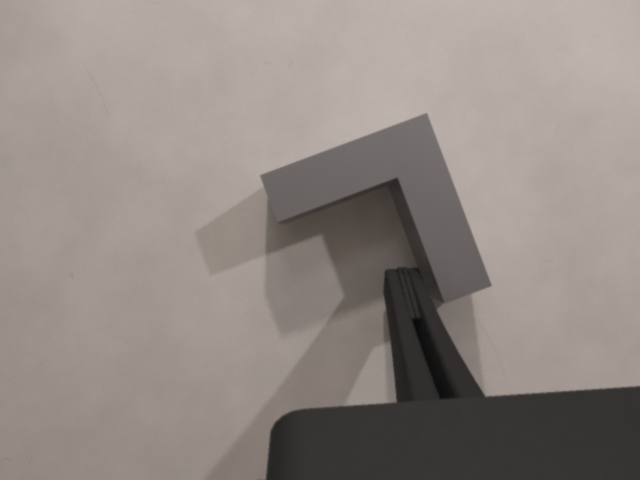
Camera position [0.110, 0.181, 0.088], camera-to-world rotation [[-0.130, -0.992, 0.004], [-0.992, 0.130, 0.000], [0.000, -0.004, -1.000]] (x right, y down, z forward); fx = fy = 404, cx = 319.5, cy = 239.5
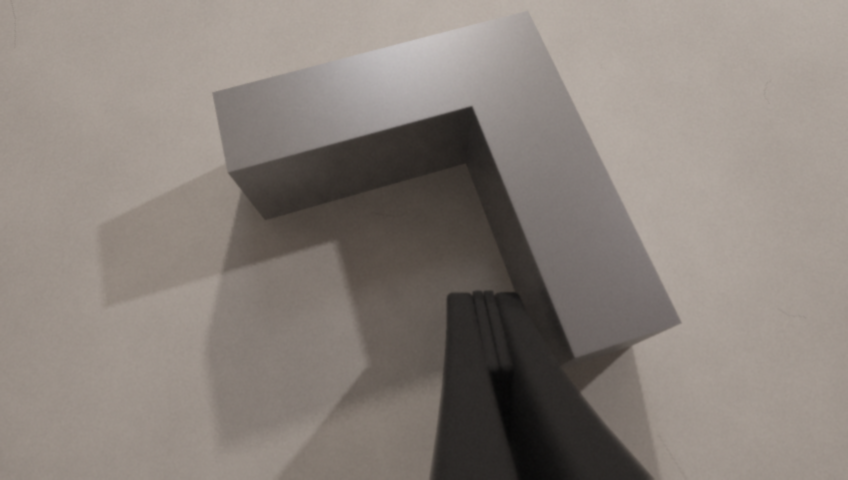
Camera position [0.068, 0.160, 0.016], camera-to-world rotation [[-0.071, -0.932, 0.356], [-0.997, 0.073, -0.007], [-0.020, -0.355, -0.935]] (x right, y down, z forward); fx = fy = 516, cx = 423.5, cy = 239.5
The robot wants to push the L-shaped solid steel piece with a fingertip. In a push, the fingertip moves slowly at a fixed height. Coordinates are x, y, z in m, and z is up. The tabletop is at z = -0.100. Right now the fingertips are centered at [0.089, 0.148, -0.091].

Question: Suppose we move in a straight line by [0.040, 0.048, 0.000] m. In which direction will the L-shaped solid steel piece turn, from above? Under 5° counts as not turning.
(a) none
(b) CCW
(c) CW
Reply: c

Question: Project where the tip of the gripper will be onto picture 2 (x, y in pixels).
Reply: [260, 169]

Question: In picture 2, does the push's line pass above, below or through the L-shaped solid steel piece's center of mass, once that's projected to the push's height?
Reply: Below it
